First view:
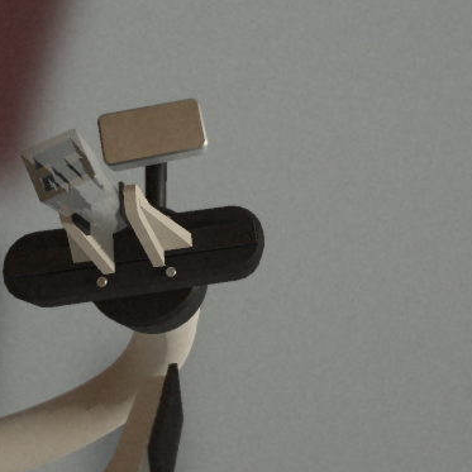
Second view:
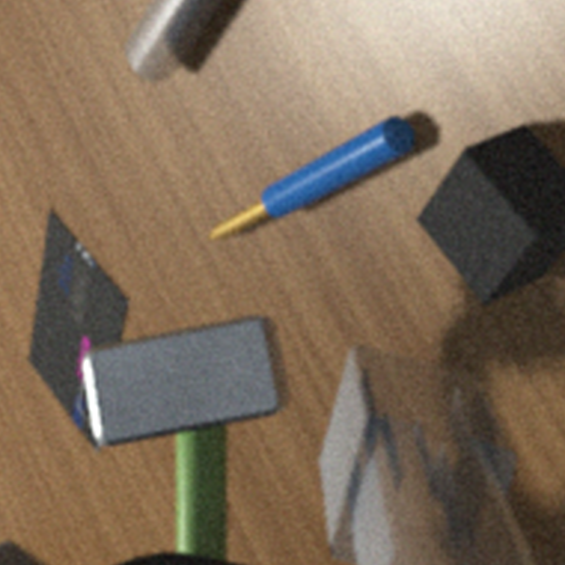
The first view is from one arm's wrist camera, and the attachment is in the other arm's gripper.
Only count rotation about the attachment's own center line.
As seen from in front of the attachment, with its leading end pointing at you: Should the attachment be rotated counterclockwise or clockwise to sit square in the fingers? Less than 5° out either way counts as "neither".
Clockwise
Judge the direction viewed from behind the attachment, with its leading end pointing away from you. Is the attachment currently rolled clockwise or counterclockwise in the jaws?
Clockwise
